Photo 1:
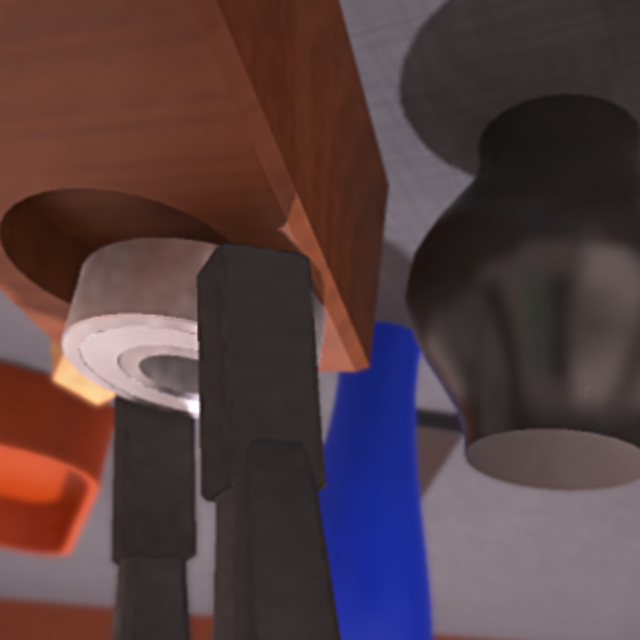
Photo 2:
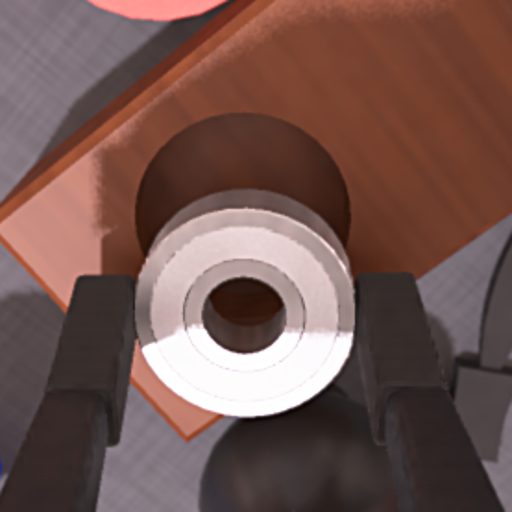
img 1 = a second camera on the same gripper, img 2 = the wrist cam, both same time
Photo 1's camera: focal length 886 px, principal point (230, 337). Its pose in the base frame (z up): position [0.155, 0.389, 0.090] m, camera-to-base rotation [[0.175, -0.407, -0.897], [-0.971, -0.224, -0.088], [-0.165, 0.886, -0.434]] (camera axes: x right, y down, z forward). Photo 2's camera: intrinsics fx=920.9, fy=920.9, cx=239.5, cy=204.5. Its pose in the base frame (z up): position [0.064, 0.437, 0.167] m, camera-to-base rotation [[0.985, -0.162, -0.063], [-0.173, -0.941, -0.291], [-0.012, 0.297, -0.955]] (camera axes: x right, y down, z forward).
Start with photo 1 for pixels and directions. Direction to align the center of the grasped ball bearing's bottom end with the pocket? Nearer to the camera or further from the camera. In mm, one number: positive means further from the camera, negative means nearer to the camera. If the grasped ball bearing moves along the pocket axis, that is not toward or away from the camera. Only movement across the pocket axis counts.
-1

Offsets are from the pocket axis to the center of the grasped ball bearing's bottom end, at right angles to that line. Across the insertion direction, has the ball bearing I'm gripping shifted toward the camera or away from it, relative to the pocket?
It has shifted away from the camera.

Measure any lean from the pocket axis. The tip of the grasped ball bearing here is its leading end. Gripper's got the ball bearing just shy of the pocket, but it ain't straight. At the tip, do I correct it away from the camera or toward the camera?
Away

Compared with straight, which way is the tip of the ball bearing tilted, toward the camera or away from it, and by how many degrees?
Toward the camera, 2°

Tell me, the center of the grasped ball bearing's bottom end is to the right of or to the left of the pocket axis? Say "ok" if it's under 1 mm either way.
right

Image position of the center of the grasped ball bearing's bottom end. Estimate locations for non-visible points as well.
(202, 304)

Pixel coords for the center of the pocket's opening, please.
(126, 265)

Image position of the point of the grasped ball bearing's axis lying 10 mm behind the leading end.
(186, 375)

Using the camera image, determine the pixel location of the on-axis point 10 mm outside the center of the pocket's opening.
(108, 335)

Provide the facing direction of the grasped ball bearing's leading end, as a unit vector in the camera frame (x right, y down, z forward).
[0.19, -0.90, 0.40]

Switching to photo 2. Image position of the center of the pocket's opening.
(242, 218)

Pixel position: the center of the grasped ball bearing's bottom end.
(247, 289)

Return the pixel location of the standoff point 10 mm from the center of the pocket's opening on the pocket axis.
(241, 241)

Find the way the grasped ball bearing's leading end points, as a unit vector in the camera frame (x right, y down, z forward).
[0.05, -0.29, 0.96]

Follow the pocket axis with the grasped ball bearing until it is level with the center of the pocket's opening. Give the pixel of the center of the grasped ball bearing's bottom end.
(247, 284)

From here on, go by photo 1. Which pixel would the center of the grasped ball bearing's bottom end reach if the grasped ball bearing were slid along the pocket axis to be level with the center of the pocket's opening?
(205, 288)

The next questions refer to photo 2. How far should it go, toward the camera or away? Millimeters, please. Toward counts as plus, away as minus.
+11 mm
